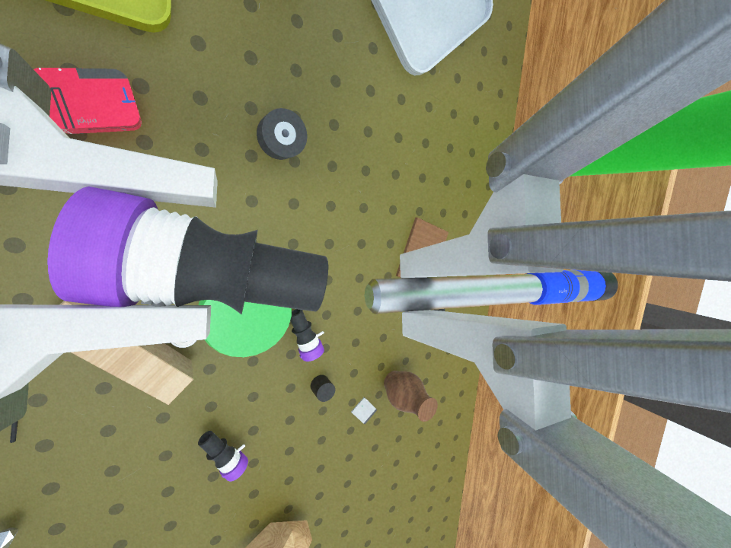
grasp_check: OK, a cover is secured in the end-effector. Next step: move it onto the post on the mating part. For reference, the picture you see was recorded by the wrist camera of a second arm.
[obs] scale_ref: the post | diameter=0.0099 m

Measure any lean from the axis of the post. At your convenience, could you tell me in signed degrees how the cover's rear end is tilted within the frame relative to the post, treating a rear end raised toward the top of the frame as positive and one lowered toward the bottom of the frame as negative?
+11°
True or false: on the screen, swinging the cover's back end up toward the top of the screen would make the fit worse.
True
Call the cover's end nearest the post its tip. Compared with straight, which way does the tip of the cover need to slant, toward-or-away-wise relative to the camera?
Away from the camera
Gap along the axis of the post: 13.8 mm
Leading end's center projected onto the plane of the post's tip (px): [368, 282]
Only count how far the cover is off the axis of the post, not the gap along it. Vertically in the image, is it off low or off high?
High
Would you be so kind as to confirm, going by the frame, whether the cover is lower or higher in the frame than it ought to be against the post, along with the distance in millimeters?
Higher, 4.1 mm
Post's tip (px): [368, 296]
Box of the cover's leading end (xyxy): [314, 256, 328, 311]
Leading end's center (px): [321, 283]
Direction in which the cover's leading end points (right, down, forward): [0.93, 0.18, 0.31]
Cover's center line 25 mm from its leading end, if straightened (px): [218, 287]
